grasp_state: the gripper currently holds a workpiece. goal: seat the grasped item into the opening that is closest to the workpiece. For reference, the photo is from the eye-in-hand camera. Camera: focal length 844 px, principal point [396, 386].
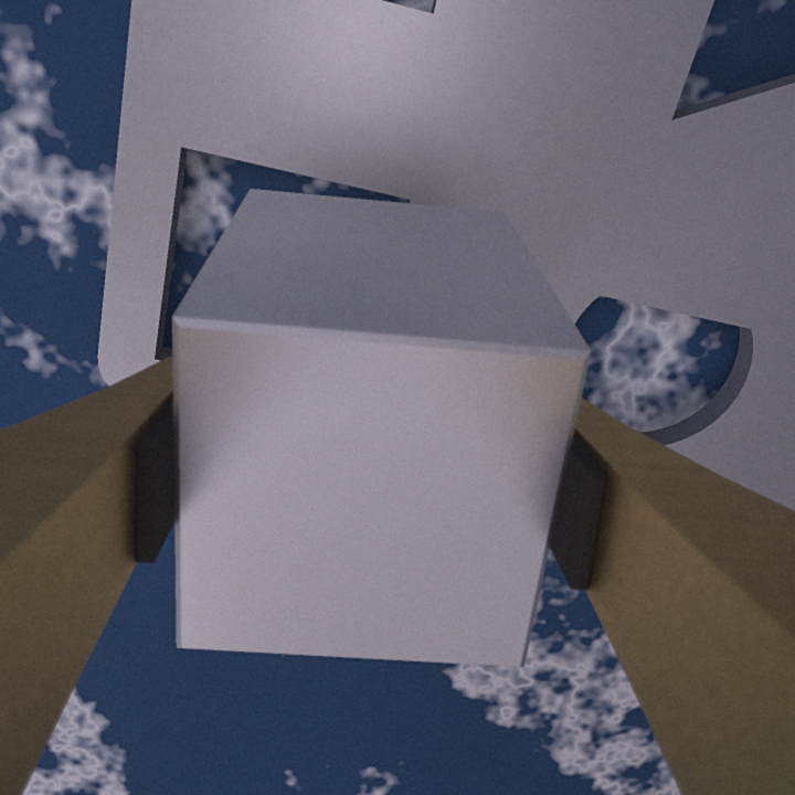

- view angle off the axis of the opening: 19°
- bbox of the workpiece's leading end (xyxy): [248, 192, 499, 429]
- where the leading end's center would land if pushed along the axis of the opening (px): [368, 282]
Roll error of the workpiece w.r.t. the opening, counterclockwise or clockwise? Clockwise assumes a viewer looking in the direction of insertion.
counterclockwise
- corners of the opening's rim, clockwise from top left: [181, 146], [410, 199], [361, 400], [154, 359]
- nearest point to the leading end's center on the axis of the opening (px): [266, 319]
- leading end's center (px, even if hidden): [368, 318]
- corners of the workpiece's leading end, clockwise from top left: [255, 192], [499, 215], [466, 429], [248, 412]
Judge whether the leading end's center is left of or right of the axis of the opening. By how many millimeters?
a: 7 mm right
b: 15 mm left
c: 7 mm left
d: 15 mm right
d
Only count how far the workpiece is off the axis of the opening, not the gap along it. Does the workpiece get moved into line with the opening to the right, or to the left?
left
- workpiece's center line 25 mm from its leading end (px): [367, 389]
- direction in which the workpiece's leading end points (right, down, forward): [-0.03, -0.42, 0.91]
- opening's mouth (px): [277, 282]
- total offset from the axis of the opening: 15 mm
